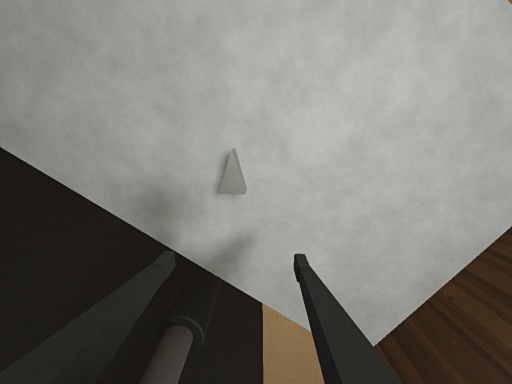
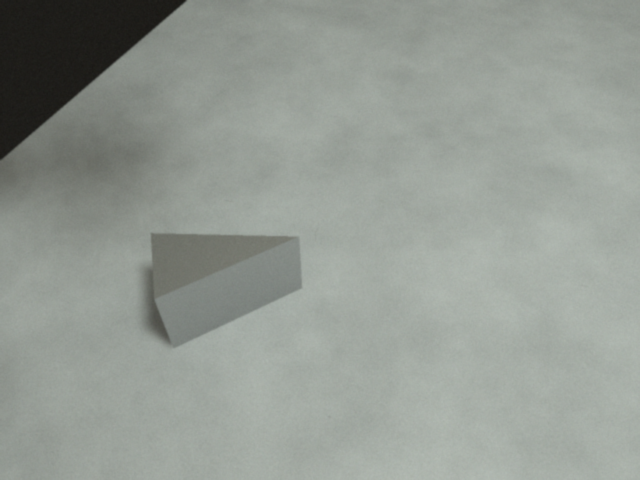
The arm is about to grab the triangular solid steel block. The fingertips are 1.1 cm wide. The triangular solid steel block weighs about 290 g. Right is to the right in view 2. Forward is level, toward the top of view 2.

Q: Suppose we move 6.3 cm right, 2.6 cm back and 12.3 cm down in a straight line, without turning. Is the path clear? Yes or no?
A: No
